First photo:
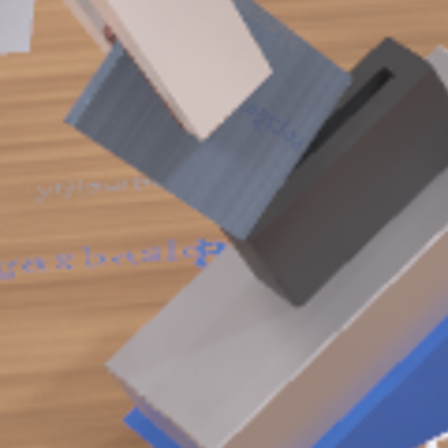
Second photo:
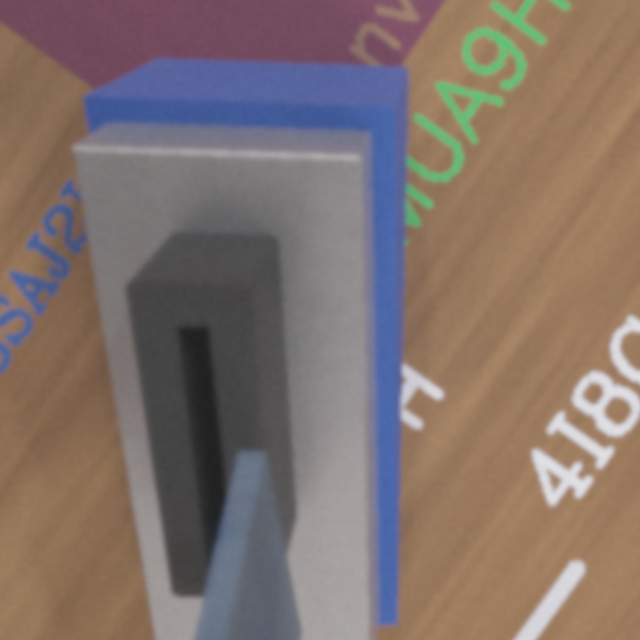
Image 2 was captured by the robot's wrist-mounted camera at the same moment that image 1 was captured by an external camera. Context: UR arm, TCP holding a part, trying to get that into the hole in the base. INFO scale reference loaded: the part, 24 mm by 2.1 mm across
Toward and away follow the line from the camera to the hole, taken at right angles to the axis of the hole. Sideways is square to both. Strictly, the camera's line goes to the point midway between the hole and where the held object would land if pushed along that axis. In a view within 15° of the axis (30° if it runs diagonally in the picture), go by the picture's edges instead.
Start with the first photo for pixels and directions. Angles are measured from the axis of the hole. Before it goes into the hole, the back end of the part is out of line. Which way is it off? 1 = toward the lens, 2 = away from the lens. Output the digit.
1

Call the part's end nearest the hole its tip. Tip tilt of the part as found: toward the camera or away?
As found, the tip is tilted 4° away from the camera.

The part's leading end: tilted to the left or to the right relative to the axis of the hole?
Right

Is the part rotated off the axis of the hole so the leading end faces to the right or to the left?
Right

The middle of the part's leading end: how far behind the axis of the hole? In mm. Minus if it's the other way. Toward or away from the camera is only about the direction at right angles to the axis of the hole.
-7.7

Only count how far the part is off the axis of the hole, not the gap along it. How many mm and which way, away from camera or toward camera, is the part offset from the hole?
7.7 mm toward the camera.

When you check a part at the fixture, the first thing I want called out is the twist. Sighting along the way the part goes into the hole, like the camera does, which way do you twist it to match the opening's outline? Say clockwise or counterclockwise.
clockwise

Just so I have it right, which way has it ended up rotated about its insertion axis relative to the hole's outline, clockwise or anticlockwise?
Anticlockwise
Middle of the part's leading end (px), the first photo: [294, 157]
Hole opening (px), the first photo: [319, 137]
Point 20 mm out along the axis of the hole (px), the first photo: [247, 31]
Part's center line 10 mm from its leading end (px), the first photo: [243, 121]
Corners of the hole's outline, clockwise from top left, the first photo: [242, 200], [383, 66], [395, 74], [254, 209]
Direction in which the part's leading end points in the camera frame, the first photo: [0.54, 0.33, 0.77]
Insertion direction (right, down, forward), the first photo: [0.38, 0.53, 0.76]
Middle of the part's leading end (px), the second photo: [274, 548]
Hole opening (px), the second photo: [207, 455]
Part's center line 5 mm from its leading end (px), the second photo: [265, 594]
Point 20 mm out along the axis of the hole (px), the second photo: [145, 590]
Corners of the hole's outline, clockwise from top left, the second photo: [176, 325], [208, 326], [234, 567], [206, 566]
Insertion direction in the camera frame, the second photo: [-0.01, -0.51, 0.86]
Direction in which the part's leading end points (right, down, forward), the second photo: [0.00, -0.71, 0.70]
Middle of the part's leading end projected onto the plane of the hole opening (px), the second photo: [285, 509]
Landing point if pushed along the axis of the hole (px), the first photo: [316, 189]

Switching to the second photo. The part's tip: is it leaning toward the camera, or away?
toward

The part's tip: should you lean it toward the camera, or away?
away
